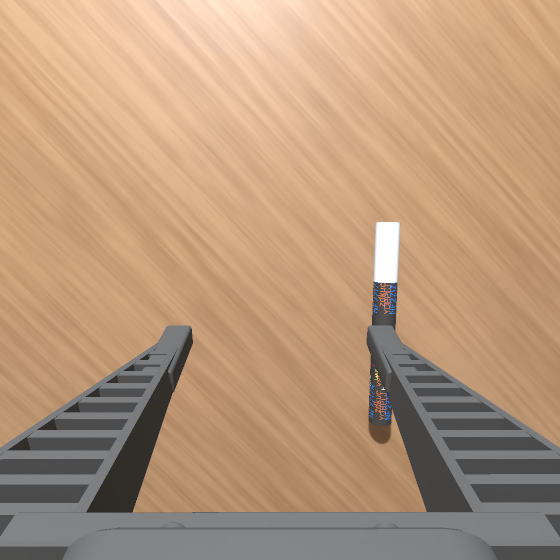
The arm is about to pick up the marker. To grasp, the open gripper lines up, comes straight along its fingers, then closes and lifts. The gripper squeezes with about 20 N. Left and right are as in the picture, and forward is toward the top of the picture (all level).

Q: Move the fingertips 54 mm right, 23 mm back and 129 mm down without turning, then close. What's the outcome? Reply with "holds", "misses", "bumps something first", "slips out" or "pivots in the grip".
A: holds
